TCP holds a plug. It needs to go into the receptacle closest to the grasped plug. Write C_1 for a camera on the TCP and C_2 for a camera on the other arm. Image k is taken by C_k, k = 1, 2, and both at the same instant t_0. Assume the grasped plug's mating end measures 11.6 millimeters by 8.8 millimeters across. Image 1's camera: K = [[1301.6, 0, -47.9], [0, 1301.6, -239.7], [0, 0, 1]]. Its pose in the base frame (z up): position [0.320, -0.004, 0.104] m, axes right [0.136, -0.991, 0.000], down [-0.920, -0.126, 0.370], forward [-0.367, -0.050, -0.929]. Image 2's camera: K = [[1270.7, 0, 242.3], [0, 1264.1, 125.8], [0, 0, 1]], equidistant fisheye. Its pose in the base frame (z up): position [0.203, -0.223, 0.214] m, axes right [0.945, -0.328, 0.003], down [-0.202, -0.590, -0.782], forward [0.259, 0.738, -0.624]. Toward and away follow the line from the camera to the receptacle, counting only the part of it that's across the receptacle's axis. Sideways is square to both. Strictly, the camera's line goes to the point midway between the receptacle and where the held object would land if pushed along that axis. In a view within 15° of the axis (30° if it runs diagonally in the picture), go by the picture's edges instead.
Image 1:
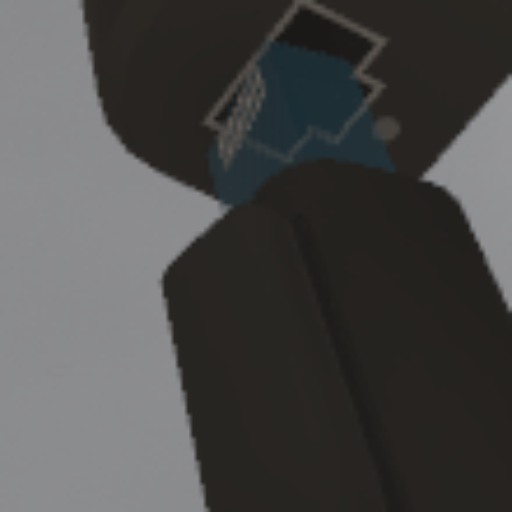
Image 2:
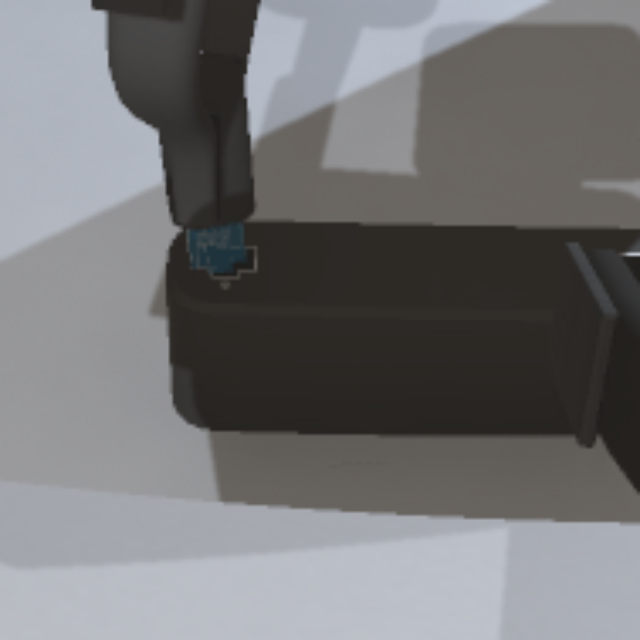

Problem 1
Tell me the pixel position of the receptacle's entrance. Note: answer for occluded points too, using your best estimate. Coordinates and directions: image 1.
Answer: (293, 81)
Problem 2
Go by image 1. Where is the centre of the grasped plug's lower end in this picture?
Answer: (276, 107)
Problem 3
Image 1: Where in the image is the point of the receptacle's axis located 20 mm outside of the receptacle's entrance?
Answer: (373, 278)
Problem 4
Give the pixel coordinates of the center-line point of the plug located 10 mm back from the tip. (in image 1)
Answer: (308, 205)
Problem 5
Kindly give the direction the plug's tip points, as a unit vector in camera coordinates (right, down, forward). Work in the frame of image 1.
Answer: [0.01, -0.43, 0.90]
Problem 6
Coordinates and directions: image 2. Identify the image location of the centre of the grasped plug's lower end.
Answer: (216, 255)
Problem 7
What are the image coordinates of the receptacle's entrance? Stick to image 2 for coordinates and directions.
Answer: (227, 257)
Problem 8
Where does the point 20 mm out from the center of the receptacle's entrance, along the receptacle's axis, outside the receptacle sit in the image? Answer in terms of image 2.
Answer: (226, 188)
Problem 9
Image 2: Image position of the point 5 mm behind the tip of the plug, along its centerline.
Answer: (215, 238)
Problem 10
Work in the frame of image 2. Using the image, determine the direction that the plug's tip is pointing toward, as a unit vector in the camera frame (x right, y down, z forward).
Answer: [0.06, 0.76, 0.64]
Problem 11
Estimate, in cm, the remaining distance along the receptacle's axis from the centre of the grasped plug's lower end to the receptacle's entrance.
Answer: 0.06 cm
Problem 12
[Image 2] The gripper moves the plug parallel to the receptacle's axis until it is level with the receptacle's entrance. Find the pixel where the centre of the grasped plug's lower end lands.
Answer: (216, 257)
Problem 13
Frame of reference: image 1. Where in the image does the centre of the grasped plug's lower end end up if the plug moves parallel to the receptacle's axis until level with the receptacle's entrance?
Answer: (274, 102)
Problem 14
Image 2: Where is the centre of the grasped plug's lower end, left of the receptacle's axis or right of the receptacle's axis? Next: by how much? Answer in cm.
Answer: 0.23 cm left
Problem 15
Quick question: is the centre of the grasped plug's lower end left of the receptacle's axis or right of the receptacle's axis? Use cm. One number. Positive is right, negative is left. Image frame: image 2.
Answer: -0.23
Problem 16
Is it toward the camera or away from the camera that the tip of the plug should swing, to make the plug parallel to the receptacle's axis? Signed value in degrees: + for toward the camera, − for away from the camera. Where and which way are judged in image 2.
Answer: 1
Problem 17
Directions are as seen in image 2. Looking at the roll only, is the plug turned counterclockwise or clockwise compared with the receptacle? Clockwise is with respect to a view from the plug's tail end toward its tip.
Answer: counterclockwise
